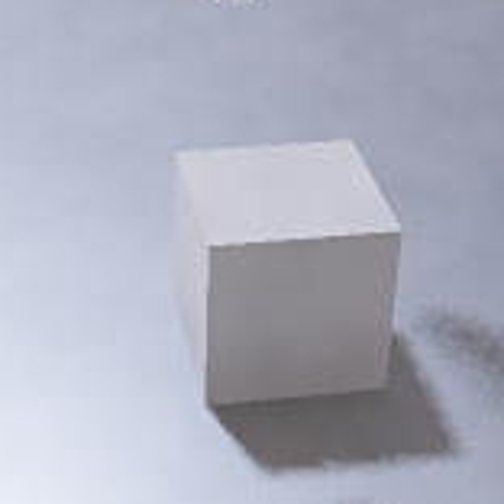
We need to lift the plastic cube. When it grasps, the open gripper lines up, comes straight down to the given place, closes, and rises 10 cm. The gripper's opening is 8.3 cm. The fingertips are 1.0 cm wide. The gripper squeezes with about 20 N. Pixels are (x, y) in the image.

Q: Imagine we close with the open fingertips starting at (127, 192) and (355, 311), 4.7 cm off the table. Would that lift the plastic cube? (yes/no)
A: no
